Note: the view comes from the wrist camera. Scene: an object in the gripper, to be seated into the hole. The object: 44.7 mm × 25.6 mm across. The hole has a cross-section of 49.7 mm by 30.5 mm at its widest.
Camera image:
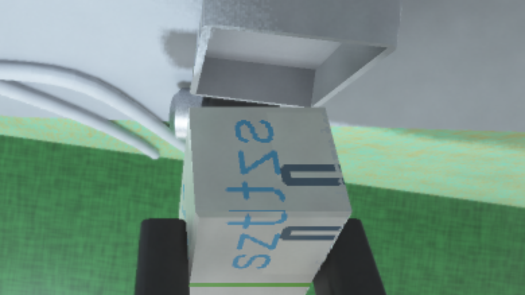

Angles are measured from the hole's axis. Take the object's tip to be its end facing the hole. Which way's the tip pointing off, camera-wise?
Away from the camera.
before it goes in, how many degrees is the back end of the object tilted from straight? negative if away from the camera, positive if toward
+33°
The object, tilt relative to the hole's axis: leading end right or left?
left
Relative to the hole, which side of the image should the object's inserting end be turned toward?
Right
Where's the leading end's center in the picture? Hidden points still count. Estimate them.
(239, 177)
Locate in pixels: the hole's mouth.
(271, 75)
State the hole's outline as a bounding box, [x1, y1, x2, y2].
[195, 27, 388, 107]
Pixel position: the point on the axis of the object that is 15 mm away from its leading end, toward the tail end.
(246, 234)
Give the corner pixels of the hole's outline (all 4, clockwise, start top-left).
(211, 27), (388, 47), (310, 107), (195, 93)
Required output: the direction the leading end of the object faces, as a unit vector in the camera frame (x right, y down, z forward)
[0.00, -0.83, 0.56]
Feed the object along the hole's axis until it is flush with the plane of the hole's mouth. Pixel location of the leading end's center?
(252, 75)
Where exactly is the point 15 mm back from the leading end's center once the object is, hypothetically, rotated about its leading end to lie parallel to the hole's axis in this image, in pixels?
(230, 244)
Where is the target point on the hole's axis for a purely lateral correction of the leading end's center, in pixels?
(258, 179)
